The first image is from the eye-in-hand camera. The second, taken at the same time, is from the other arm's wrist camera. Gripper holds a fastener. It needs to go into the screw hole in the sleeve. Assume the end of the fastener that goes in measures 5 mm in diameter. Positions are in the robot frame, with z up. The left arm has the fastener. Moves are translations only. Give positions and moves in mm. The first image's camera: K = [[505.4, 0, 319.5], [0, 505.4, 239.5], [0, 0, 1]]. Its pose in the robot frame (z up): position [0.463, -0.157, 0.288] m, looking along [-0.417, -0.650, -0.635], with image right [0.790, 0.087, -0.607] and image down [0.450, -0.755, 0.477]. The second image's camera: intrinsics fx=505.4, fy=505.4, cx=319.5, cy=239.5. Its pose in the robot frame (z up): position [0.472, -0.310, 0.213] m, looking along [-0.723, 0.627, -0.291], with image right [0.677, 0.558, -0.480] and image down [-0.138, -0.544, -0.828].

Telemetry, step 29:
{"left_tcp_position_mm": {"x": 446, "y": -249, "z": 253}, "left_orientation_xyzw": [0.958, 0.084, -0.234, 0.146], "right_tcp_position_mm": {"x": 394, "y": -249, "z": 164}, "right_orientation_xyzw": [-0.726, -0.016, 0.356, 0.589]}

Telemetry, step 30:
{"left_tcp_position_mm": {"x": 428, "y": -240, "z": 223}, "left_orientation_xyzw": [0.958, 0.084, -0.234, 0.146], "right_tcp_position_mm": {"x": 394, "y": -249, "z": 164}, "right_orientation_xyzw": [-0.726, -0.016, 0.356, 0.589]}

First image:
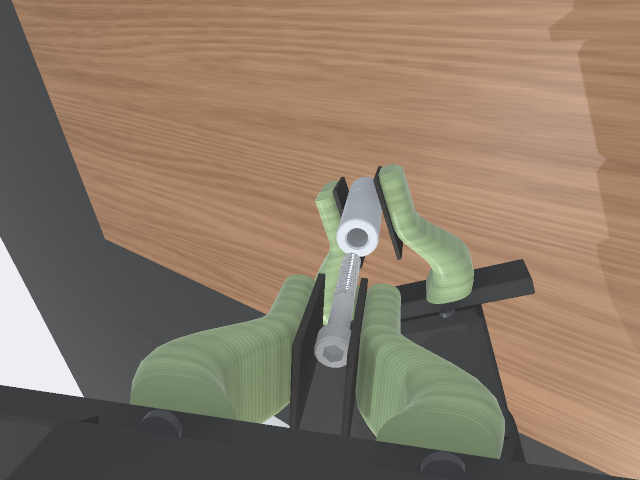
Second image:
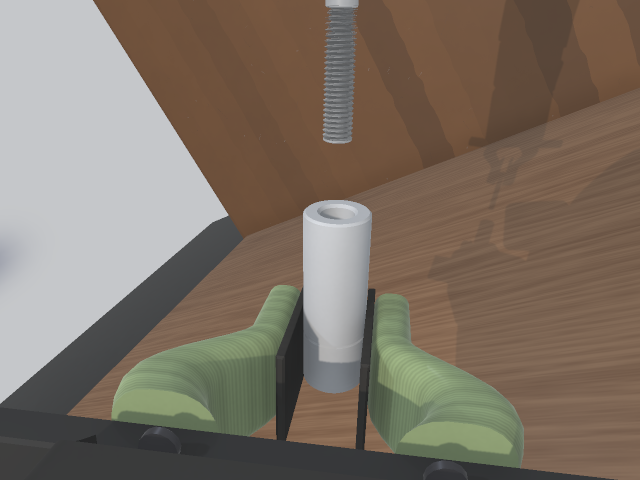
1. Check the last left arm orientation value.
[0.958, 0.084, -0.234, 0.146]
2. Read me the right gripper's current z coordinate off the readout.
164
